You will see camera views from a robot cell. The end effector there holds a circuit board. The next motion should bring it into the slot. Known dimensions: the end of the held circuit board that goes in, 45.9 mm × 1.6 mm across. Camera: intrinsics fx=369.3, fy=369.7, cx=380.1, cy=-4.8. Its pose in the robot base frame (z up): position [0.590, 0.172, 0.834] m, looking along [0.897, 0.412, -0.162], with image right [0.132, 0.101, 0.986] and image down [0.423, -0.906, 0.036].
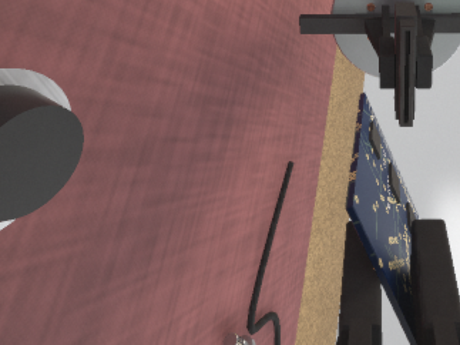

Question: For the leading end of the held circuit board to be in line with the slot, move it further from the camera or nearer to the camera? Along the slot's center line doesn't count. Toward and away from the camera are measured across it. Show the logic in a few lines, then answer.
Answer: Leading end at [389, 155], slot at [406, 79]
Gap along the axis ≈ 44.9 mm
Pushed straight in, it lands at [387, 78]
Its miss has a component of 2.3 px nearer to the camera
Scale that way ≈ 2.0 px/mm
Offset = 2.3 / 2.0 = 1.2 mm
So: further
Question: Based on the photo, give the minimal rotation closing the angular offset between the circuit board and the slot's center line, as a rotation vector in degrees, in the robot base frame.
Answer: [1, 1, 9]
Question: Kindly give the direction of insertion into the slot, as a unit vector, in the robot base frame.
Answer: [0.70, 0.69, -0.17]
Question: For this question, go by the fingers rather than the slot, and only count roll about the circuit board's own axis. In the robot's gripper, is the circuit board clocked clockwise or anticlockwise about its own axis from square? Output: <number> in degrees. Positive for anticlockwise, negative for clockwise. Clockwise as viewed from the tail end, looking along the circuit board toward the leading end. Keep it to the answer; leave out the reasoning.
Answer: 21
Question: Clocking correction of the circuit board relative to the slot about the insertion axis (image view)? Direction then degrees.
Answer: CW 22 deg
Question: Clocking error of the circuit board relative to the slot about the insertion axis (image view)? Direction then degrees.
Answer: CCW 22 deg
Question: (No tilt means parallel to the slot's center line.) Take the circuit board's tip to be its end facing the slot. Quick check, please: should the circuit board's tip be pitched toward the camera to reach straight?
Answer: Yes
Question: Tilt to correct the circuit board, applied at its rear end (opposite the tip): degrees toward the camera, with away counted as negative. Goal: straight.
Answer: -9°
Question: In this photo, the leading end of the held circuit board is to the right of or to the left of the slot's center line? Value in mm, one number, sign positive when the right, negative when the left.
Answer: -8.4
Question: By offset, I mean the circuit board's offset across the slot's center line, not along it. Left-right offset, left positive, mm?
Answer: 8.4 mm
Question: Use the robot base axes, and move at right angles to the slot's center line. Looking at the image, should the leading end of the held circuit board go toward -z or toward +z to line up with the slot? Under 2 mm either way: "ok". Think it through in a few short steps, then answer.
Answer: Move to the right ≈ 8.4 mm, along [0.07, 0.16, 0.98]
Move further from the camera ≈ 1.1 mm, along [0.71, -0.70, 0.06]
z: 8.4 × 0.98 + 1.1 × 0.06 = 8.3 mm
So: +z
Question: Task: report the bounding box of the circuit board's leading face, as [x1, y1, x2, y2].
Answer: [360, 92, 417, 214]
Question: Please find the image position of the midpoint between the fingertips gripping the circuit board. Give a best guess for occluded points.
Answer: [395, 246]
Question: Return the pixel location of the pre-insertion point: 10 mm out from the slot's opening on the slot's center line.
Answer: [408, 92]
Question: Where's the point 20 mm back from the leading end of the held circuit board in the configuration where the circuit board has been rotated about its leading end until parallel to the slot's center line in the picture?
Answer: [391, 210]
